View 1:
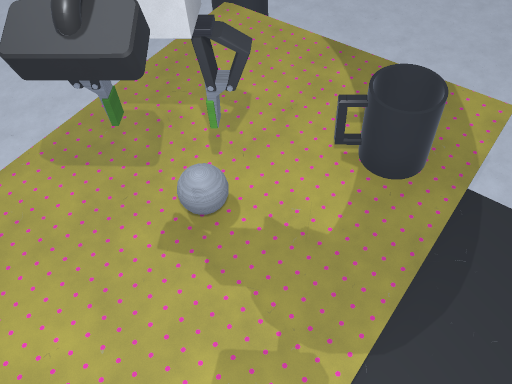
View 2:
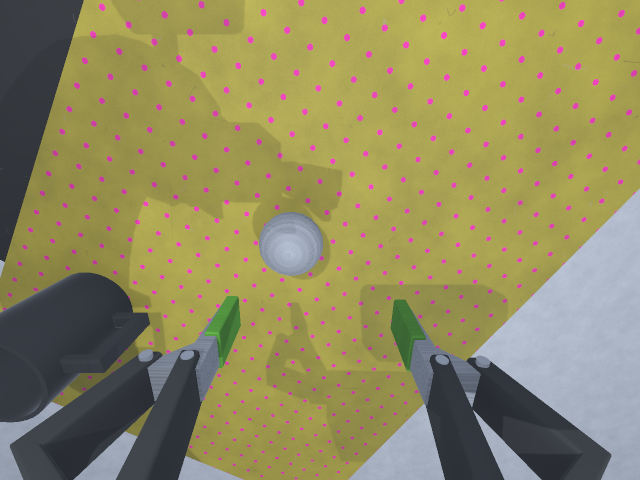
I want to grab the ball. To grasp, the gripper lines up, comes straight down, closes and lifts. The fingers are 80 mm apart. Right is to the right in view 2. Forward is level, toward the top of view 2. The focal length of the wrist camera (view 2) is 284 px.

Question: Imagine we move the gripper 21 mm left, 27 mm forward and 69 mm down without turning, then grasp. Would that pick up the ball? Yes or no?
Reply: No

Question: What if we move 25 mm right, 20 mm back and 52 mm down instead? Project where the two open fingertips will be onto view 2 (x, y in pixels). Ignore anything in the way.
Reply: (296, 294) and (407, 297)

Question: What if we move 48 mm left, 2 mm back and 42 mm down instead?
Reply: (185, 279) and (305, 281)
